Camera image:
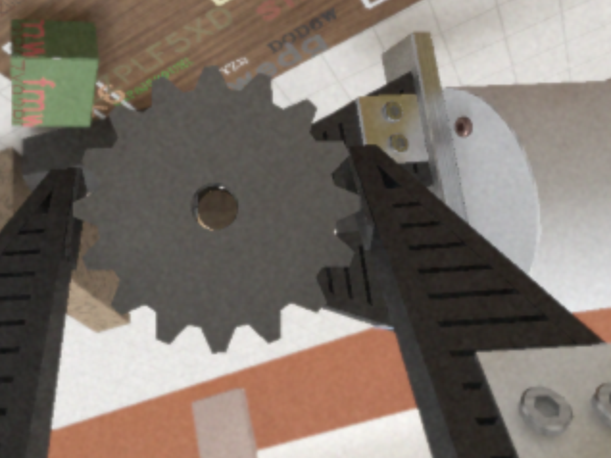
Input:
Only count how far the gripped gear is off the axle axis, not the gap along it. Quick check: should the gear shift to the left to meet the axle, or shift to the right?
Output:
It should shift to the right.
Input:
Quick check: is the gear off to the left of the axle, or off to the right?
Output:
It's off to the left.
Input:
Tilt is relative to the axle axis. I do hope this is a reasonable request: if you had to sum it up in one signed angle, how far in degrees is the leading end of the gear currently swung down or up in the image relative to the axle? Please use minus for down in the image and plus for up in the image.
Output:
+5°
